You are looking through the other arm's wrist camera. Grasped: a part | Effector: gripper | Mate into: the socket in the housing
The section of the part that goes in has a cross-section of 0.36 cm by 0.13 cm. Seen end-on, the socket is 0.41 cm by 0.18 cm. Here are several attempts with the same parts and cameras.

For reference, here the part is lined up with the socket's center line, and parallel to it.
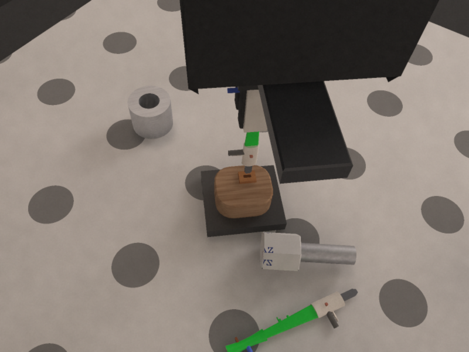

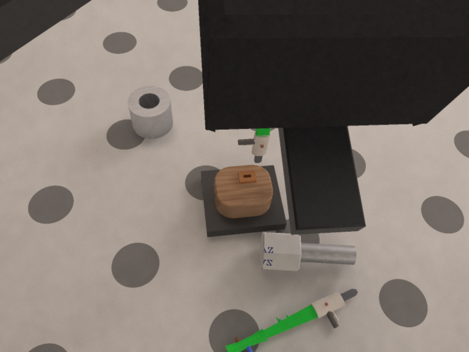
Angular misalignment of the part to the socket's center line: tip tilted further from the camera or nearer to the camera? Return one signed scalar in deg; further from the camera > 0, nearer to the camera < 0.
3
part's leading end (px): (257, 162)
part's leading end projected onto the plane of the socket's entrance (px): (255, 175)
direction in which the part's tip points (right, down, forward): [-0.05, 0.51, 0.86]

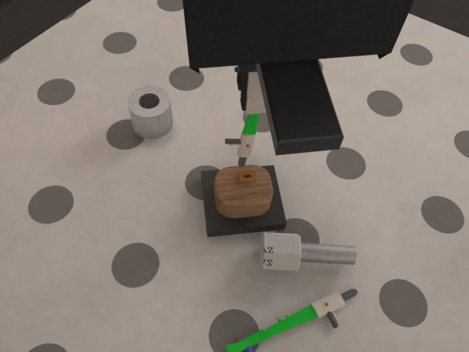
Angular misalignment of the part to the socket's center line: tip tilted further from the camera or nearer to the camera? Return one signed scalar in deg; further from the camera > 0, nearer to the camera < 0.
-7
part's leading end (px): (240, 166)
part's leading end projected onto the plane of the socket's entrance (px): (240, 169)
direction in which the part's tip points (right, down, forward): [-0.15, 0.64, 0.76]

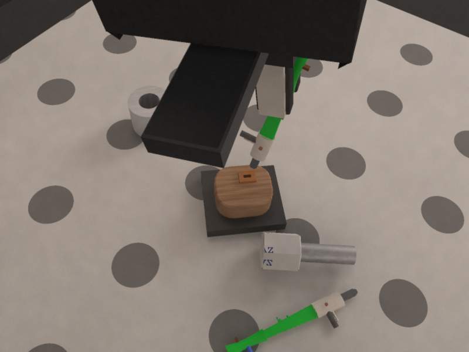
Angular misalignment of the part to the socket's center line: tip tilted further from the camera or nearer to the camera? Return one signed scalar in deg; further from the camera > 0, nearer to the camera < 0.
-2
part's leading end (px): (252, 167)
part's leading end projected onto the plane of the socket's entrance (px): (249, 192)
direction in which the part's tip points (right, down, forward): [-0.21, 0.54, 0.81]

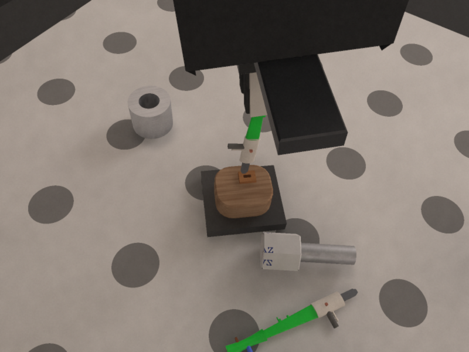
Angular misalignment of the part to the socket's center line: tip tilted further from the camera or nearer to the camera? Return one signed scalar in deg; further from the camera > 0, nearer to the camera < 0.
-11
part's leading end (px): (243, 173)
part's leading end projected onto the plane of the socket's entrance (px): (242, 178)
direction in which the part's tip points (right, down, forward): [-0.15, 0.68, 0.72]

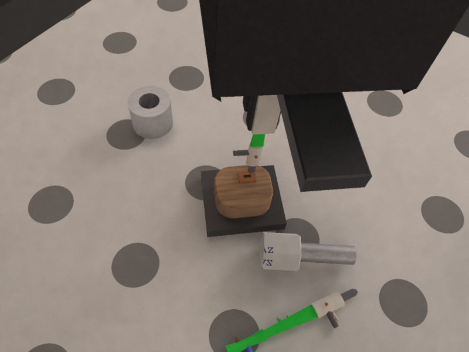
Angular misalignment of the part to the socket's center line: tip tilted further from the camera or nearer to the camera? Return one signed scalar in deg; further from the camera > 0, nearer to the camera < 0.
1
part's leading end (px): (250, 172)
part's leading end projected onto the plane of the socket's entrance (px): (250, 173)
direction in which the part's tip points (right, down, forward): [-0.08, 0.53, 0.84]

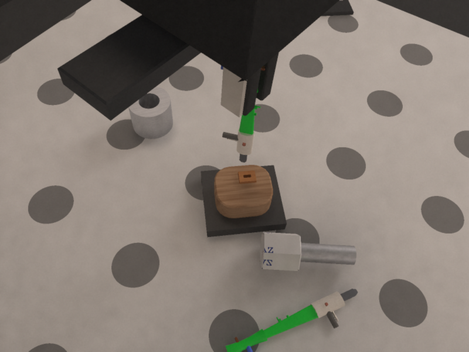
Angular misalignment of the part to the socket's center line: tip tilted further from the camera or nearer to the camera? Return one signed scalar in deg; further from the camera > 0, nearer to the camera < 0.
1
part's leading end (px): (242, 161)
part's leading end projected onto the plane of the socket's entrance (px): (241, 174)
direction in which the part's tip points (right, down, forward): [-0.05, 0.53, 0.85]

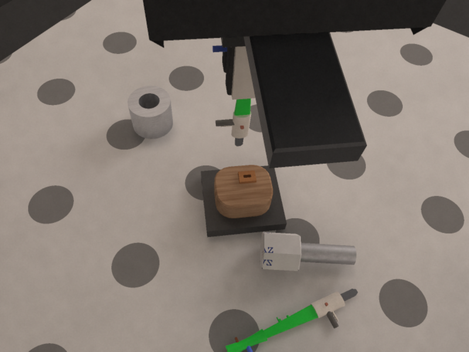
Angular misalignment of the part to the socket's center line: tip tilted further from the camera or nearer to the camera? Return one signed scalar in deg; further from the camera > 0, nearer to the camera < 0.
4
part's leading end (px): (238, 145)
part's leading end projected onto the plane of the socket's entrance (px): (235, 180)
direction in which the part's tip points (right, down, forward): [-0.05, 0.48, 0.87]
